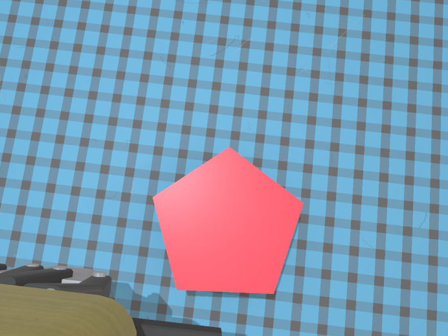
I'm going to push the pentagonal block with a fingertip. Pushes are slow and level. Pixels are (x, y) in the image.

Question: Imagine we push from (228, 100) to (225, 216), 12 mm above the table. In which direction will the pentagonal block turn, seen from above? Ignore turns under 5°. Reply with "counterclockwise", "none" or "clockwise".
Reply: none

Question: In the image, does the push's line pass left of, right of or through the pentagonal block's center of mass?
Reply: Through it

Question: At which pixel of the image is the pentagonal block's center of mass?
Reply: (225, 225)

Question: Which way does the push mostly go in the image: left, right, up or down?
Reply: down
